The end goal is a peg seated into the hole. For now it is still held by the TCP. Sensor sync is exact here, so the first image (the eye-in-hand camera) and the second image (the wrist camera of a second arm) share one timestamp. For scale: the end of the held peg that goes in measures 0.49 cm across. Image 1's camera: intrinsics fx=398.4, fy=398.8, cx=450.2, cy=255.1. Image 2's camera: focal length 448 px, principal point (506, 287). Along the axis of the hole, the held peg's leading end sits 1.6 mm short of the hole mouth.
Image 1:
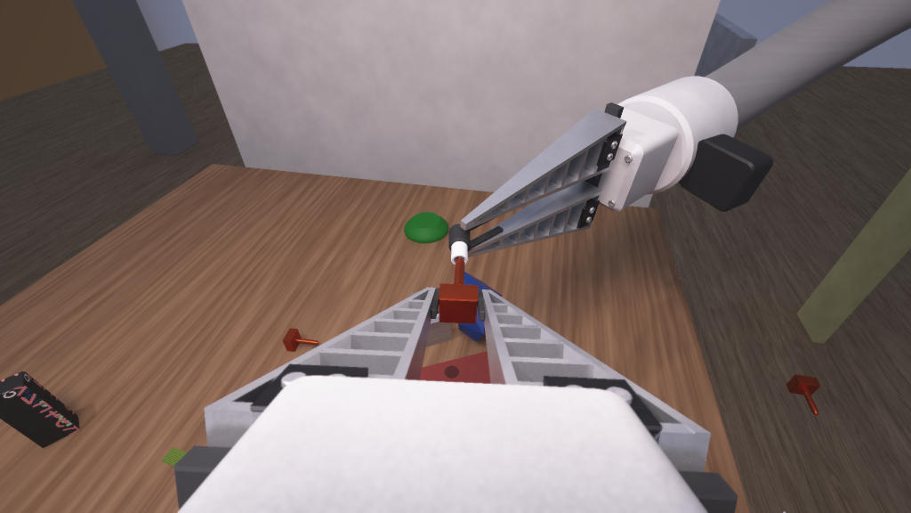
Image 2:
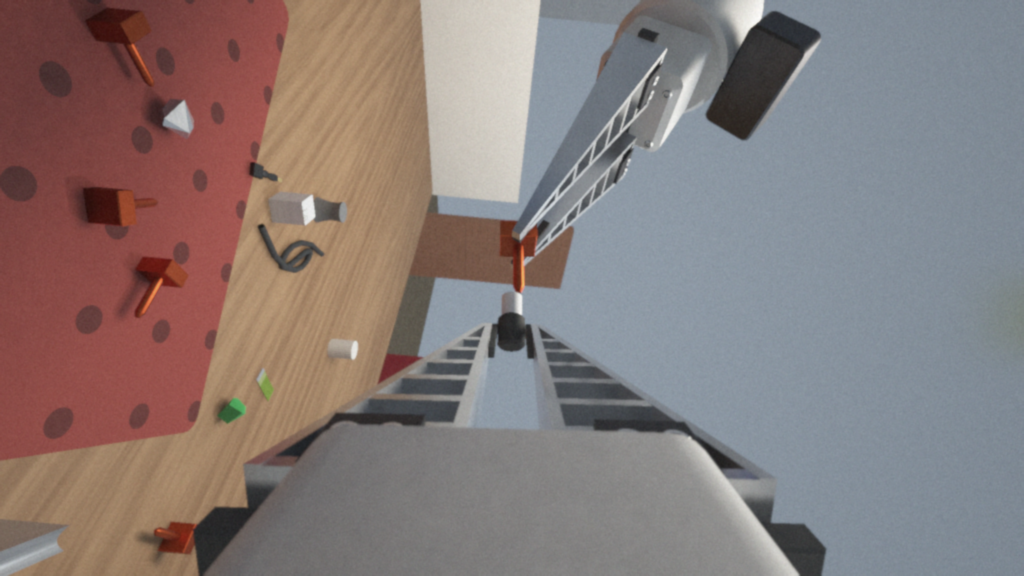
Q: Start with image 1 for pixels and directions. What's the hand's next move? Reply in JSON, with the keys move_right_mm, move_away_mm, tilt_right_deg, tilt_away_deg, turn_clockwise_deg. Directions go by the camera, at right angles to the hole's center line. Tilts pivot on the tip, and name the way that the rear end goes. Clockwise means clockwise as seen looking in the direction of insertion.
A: {"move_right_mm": -0.3, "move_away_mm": 3.0, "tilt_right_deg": 2, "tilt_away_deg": -1, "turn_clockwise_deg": 0}
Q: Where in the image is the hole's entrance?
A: (459, 260)
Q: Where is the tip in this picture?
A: (460, 258)
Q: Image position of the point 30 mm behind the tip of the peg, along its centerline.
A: (458, 305)
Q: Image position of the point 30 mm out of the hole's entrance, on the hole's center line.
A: (459, 306)
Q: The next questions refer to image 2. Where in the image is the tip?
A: (518, 292)
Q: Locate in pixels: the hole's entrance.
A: (511, 295)
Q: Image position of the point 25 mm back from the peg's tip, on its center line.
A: (517, 246)
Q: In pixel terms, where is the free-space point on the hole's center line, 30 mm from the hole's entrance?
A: (511, 239)
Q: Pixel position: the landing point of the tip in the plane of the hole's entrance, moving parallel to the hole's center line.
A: (518, 295)
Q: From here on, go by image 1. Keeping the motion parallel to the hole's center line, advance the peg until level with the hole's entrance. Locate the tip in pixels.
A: (460, 256)
